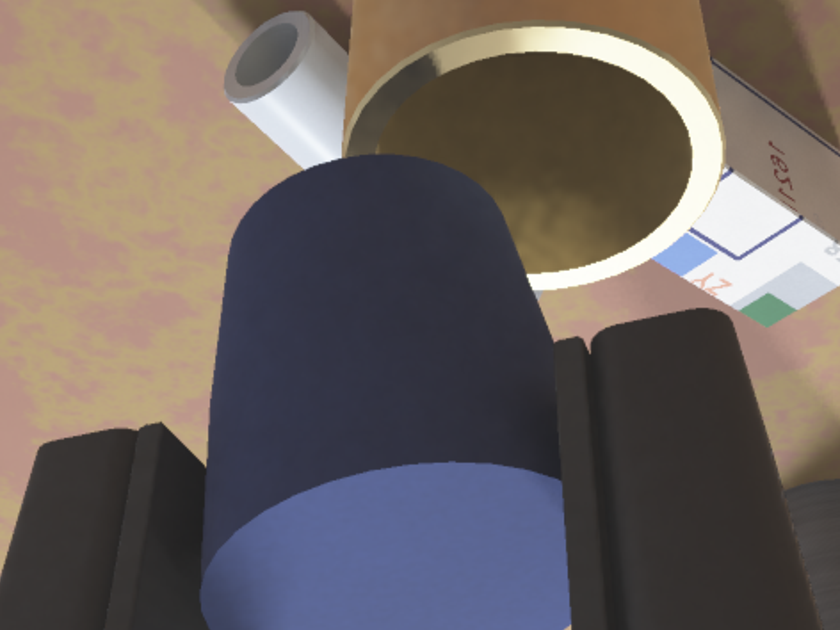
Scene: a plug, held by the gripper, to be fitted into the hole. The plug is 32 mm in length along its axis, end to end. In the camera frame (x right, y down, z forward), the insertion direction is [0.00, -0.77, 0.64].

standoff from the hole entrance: 7.8 mm
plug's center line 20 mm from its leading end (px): (394, 443)

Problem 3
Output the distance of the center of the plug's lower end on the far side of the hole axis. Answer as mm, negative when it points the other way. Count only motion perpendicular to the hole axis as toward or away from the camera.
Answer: 2.9

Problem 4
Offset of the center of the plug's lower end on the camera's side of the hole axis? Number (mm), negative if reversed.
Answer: -2.9

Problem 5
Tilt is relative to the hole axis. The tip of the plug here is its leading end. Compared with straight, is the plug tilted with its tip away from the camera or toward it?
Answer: It's tilted with its tip away from the camera.

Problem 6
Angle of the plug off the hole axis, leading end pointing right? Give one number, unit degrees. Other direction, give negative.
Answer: -8.0

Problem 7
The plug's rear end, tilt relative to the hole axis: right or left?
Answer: right

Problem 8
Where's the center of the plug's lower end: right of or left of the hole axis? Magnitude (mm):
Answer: 14.5 mm left

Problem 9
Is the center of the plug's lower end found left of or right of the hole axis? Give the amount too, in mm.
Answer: 14.5 mm left
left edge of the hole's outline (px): (374, 173)
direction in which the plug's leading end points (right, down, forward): [-0.14, -0.72, 0.68]
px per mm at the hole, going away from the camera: 7.7
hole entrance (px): (532, 173)
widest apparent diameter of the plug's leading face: 281 px
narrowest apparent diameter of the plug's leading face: 193 px
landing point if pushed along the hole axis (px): (373, 195)
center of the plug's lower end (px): (370, 259)
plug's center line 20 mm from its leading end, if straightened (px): (359, 454)
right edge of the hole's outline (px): (691, 173)
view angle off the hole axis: 46.1 degrees
